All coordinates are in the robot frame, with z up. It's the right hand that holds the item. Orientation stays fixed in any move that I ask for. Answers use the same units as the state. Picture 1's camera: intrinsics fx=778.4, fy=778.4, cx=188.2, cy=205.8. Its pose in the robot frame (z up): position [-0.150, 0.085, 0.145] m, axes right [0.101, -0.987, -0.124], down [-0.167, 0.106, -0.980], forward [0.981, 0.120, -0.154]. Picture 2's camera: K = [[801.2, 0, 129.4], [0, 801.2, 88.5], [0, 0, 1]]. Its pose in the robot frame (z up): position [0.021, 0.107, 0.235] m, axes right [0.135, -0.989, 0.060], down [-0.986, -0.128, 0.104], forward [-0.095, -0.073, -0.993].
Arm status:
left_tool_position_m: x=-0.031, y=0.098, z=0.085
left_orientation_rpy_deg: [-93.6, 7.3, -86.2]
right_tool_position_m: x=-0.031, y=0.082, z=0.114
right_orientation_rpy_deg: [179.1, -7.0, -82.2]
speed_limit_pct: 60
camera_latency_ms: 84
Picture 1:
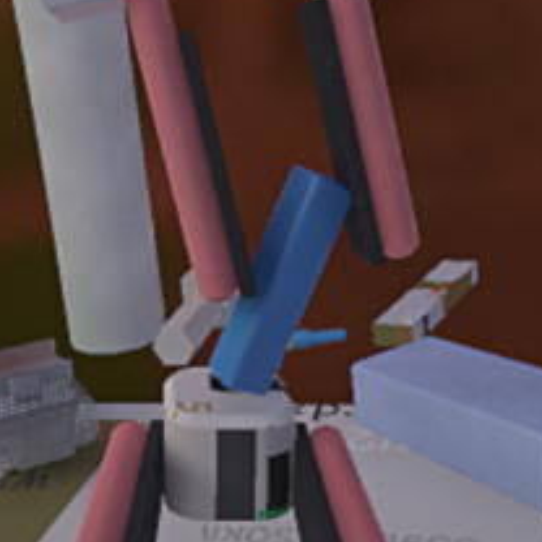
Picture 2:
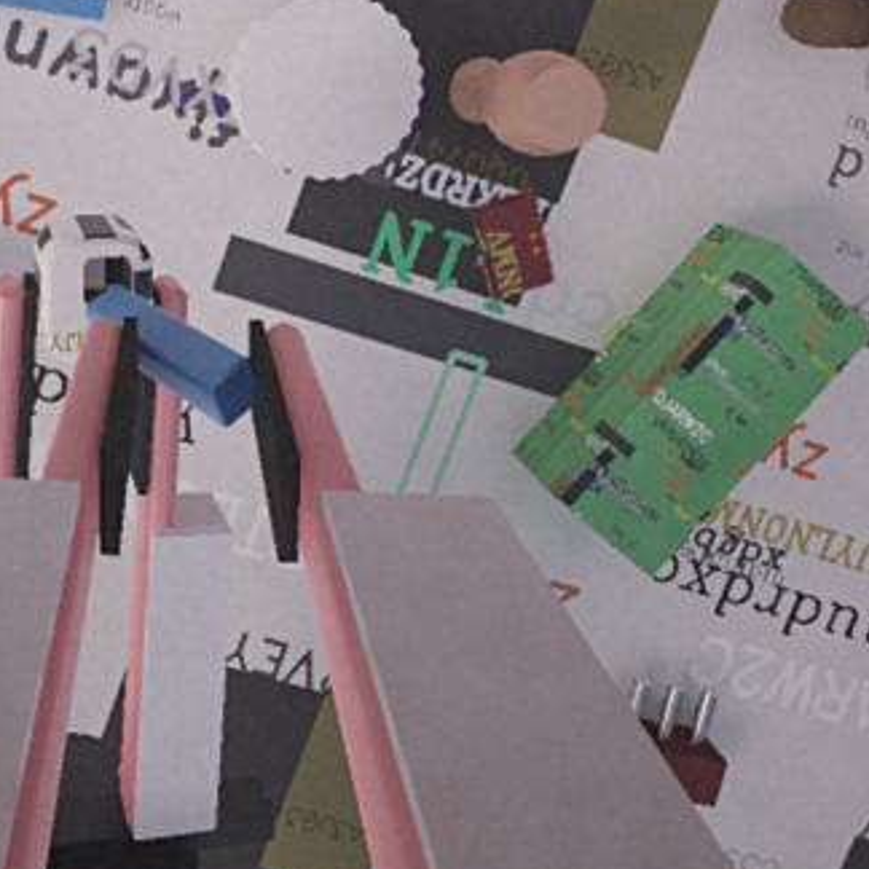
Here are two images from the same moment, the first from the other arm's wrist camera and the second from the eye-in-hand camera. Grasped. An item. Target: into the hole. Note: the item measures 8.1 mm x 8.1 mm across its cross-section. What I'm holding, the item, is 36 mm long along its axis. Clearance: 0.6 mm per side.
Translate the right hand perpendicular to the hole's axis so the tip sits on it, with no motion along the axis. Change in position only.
x=0.005, y=0.000, z=0.000
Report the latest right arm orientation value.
[179.1, -7.0, -82.2]
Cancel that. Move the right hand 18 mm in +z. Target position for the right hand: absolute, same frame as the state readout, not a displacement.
x=-0.031, y=0.082, z=0.132
